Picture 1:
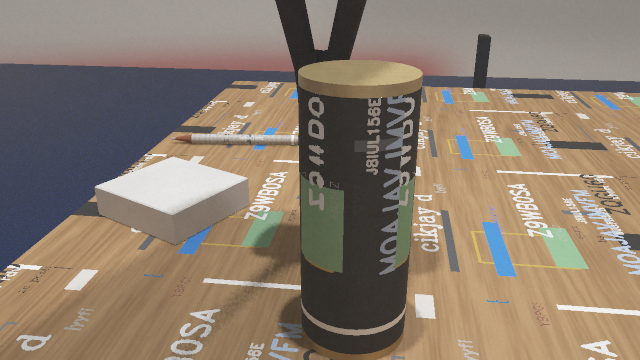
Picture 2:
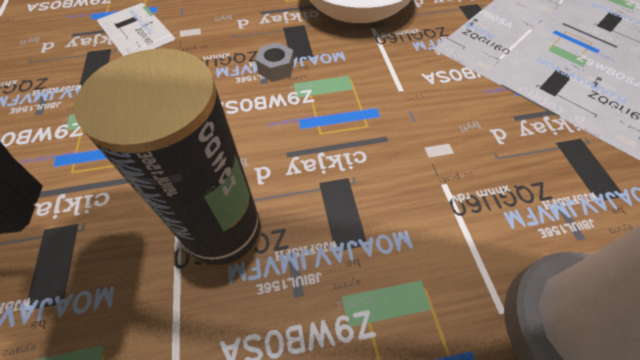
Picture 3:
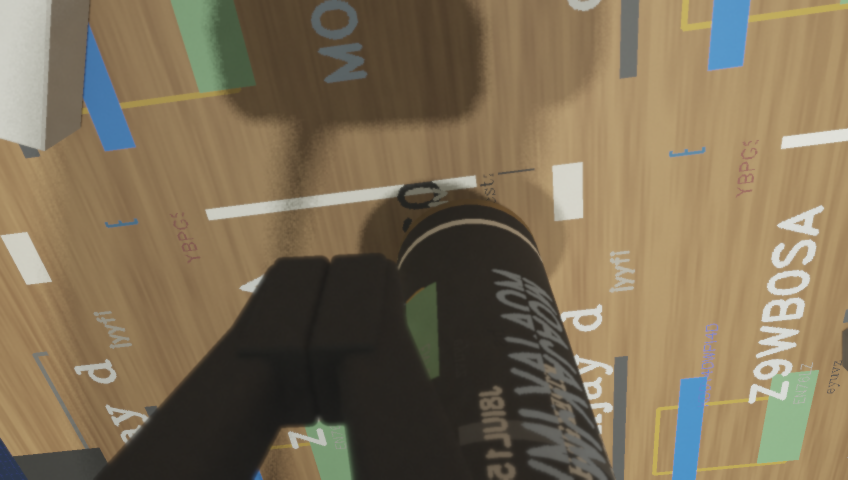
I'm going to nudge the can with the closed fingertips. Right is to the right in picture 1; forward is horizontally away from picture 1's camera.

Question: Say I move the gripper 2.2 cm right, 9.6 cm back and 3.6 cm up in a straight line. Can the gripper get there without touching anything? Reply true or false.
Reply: false
